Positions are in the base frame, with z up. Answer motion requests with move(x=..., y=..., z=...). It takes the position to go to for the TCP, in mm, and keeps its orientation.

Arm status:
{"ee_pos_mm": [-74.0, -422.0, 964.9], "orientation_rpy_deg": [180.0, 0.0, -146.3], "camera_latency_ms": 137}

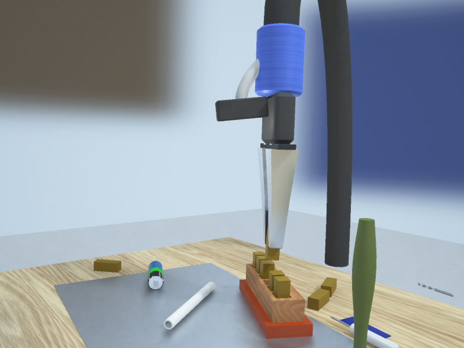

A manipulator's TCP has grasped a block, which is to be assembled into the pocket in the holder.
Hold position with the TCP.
move(x=-74.0, y=-422.0, z=964.9)
